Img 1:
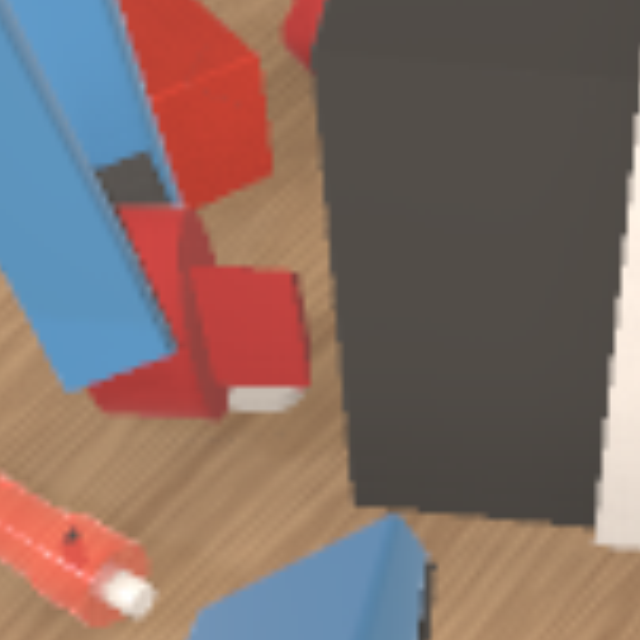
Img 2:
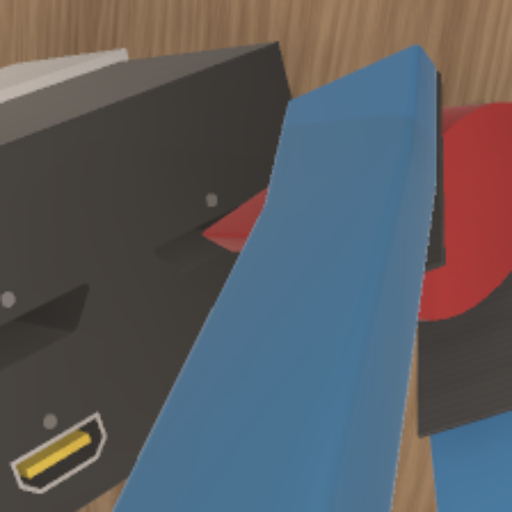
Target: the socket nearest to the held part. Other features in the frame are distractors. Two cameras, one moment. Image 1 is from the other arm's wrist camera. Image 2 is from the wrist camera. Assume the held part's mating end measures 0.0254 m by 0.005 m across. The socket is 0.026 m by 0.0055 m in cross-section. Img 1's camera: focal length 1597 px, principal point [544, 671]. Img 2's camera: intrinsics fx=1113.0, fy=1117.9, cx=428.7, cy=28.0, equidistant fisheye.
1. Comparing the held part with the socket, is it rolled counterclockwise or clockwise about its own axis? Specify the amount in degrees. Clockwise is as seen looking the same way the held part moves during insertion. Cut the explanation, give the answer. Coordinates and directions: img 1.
Counterclockwise, 5 degrees

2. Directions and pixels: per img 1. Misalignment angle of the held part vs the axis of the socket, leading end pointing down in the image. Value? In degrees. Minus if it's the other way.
-3

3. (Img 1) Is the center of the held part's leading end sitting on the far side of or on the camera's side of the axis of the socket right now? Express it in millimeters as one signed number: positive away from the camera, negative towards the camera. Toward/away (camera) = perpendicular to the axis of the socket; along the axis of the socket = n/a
-2.9

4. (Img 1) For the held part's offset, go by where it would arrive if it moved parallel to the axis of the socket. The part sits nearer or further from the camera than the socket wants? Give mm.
Nearer, 2.9 mm.

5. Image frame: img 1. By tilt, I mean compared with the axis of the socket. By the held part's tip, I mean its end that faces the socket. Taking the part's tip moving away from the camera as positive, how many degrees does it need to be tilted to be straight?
2°

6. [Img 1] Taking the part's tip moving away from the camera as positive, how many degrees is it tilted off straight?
-2°
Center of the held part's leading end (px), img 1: [303, 323]
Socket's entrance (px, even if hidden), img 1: [366, 312]
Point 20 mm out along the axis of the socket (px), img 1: [251, 301]
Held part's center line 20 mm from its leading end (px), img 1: [189, 318]
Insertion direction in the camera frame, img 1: [1.00, 0.10, -0.02]
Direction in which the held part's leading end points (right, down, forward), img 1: [1.00, 0.06, -0.07]
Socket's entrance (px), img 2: [220, 234]
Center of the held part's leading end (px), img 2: [260, 210]
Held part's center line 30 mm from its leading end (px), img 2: [432, 206]
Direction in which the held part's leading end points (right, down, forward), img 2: [-0.83, 0.11, 0.55]
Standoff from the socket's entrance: 10.3 mm
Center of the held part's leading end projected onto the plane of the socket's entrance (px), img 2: [213, 209]
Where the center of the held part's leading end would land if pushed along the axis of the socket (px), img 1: [362, 328]
